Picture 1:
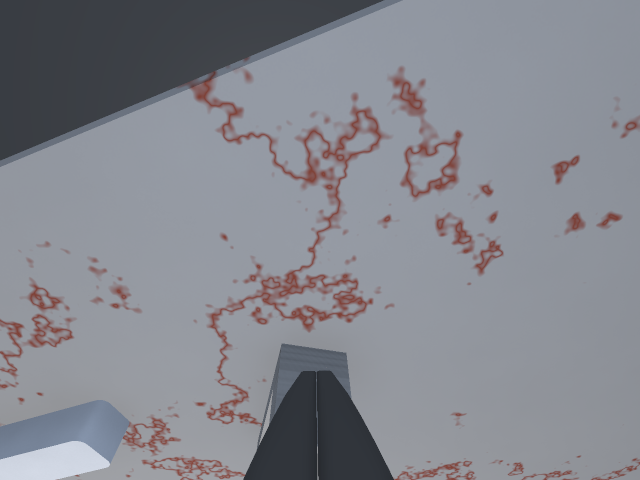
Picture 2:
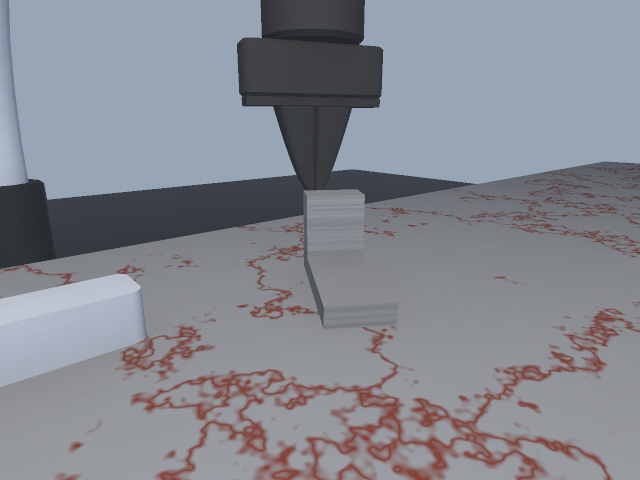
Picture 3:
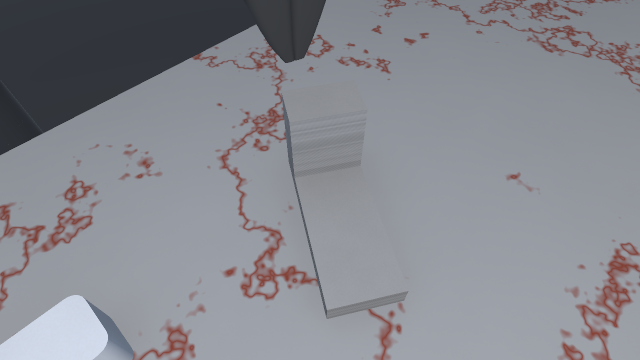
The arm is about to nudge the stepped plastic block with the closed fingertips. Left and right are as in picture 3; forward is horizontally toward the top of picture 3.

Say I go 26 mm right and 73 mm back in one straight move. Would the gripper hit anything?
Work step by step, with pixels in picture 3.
Path of the gripper's tip: [291, 56] to [345, 159]
Height above the table: 46 mm to 46 mm
After 27 mm, a finger hits the stepped plastic block at [299, 88].
Answer: Yes
